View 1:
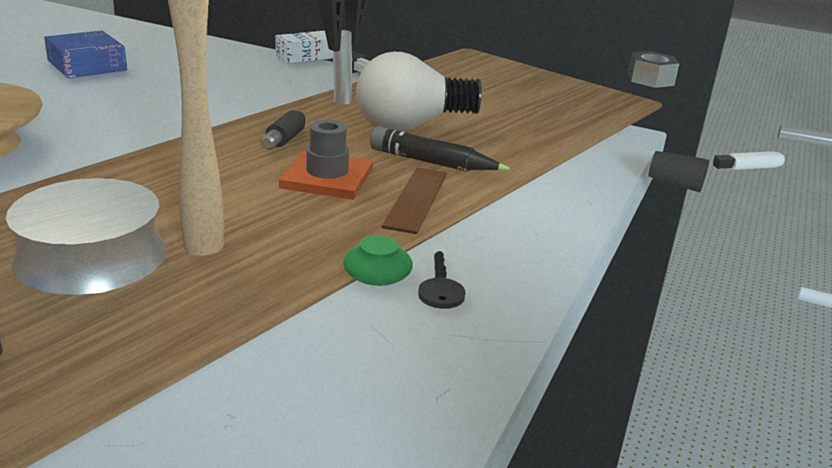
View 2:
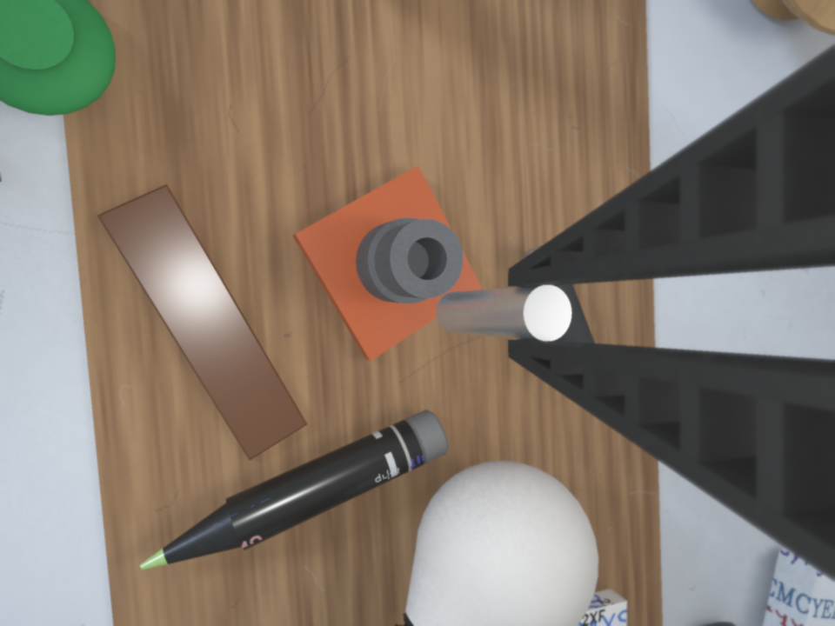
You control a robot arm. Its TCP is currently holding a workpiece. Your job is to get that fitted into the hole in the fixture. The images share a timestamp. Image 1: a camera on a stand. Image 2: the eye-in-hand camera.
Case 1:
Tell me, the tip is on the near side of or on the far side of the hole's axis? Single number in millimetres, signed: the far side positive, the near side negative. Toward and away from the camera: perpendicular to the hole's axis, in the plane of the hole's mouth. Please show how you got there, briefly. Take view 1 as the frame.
View 1: tip at (342, 101), hole at (328, 126)
View 2: tip at (454, 312), hole at (427, 258)
Let g be the gap along the axis, d the offset away from view 1's camera, and s the offset to the right in view 1
s ≈ 8.5 mm
In view 1 it looks 15.7 mm out along the axis: 0.93 g + 0.37 d = 15.7
In view 2 it looks 14.9 mm across the axis (down is positive): 0.77 d + 0.63 s = 14.9
Solving: g = 11.9 mm, d = 12.4 mm
Answer: 12.4

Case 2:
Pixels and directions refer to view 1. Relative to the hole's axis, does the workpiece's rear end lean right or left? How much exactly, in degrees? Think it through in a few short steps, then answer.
Tip at (342, 101)
30 mm back along its center line: (342, 53)
If it were straight, that would be at (344, 53)
The difference has a component of 1.8 px left
At about 1.68 px/mm, that's 1.8 / 1.68 = 1.1 mm
Its rear end leans asin(1.1 / 30) = 2° that way, so its tip points right
Answer: 2° left

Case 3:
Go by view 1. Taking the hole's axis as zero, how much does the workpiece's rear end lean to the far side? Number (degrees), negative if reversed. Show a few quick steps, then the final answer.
If it were straight, the workpiece would be seen about 70° from end-on
It's seen about 69° from end-on
Its rear end leans 70 - 69 = 1° to the near side, so its tip points to the far side
Answer: -1
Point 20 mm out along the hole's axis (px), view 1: (328, 95)
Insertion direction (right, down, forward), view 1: [-0.07, 0.87, 0.48]
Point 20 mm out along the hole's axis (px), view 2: (457, 255)
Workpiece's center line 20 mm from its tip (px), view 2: (491, 312)
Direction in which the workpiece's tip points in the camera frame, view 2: [-0.37, 0.00, 0.93]
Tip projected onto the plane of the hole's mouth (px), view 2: (437, 310)
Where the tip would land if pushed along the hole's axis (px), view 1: (342, 119)

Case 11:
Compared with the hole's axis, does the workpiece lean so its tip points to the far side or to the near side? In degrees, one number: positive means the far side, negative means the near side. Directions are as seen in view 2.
0

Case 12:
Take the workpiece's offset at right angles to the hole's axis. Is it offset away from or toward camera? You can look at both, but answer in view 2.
Away

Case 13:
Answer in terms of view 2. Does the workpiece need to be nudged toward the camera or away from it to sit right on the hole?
Toward it
